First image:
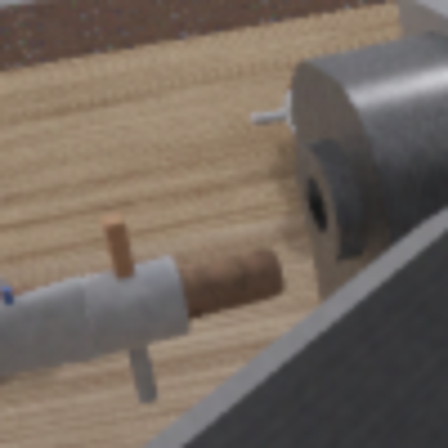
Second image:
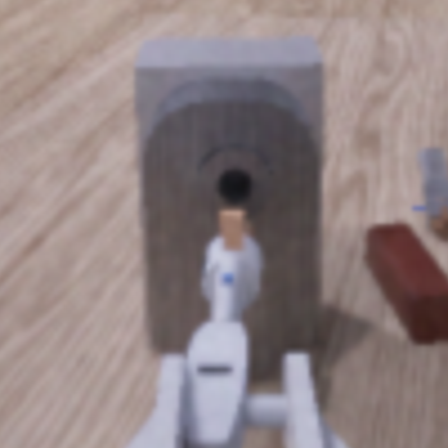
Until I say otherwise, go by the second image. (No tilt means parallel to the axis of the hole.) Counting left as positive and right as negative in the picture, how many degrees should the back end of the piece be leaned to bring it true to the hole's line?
-3°
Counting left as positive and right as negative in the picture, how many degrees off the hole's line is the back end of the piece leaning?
3°
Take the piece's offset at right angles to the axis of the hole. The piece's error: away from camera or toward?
Away from the camera.
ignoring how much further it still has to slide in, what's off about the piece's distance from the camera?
it's too far
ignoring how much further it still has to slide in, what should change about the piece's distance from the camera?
make it closer
